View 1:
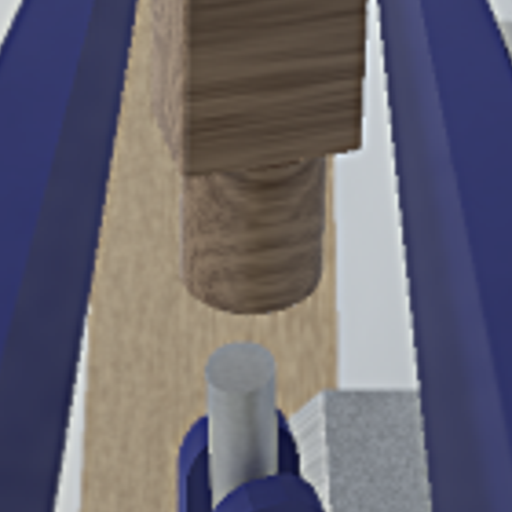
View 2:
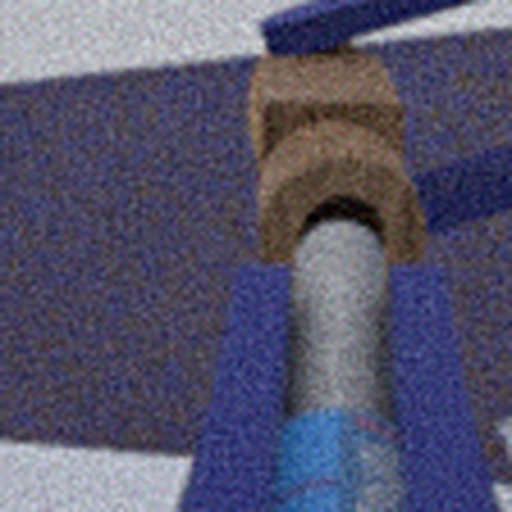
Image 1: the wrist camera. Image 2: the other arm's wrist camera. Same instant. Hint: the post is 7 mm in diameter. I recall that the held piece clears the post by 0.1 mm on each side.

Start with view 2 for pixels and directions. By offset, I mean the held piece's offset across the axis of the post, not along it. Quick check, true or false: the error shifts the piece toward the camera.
False

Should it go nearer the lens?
Yes

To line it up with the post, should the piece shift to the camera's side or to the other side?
the camera's side

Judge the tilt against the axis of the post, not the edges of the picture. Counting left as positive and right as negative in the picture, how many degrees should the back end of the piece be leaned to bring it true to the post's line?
-3°

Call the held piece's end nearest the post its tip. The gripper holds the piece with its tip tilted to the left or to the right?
The tip is tilted to the right.

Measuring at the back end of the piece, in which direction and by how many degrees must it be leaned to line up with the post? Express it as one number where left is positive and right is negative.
-3°

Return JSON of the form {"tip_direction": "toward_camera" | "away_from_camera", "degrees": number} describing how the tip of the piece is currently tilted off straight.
{"tip_direction": "toward_camera", "degrees": 4}

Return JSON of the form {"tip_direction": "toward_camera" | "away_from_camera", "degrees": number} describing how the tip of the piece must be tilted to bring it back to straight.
{"tip_direction": "away_from_camera", "degrees": 4}
